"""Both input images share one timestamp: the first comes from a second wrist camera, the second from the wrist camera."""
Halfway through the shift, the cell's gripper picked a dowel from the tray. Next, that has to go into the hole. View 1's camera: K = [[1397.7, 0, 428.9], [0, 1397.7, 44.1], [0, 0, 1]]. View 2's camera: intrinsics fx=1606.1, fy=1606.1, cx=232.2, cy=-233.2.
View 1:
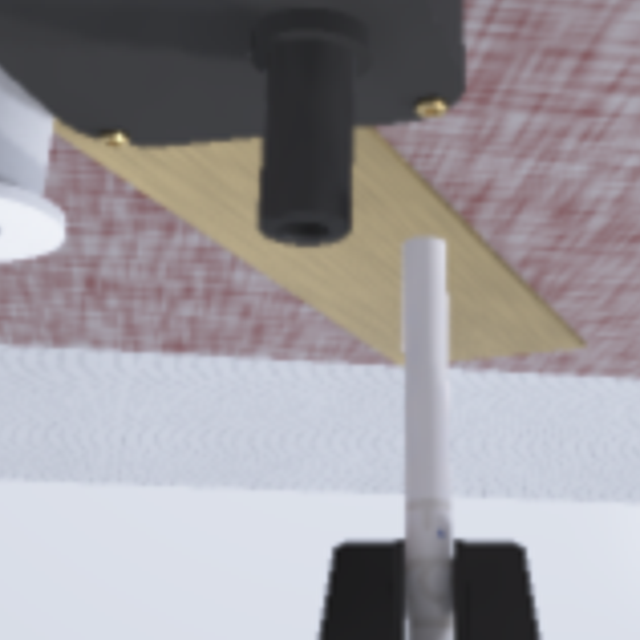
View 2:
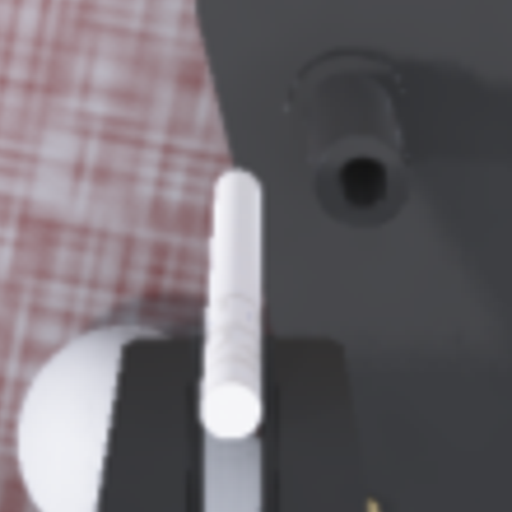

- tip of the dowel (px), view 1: (424, 244)
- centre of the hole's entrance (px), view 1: (304, 231)
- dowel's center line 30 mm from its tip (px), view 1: (428, 526)
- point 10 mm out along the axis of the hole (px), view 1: (300, 319)
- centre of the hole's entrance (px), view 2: (362, 182)
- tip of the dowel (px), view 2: (237, 191)
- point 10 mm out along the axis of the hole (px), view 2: (370, 220)
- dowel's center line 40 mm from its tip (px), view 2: (231, 389)
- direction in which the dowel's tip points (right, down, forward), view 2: [0.02, -0.14, 0.99]
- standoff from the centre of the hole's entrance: 1.6 mm
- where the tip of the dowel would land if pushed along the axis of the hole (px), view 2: (237, 185)
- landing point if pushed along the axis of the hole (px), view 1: (424, 230)

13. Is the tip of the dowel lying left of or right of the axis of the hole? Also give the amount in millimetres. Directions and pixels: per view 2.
left, 13.4 mm

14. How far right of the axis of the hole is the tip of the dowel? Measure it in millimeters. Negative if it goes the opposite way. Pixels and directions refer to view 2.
-13.4

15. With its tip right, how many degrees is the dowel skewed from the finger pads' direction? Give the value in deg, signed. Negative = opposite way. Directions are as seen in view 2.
1

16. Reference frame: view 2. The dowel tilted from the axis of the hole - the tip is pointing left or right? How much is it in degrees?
right, 1 degree

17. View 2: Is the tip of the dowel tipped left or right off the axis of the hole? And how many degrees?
right, 1 degree

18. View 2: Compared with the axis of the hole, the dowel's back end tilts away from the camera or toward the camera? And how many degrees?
away, 1 degree

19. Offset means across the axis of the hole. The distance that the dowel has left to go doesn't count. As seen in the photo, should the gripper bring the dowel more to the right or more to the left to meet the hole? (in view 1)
It should bring it more to the left.

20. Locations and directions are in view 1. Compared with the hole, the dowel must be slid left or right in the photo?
Left
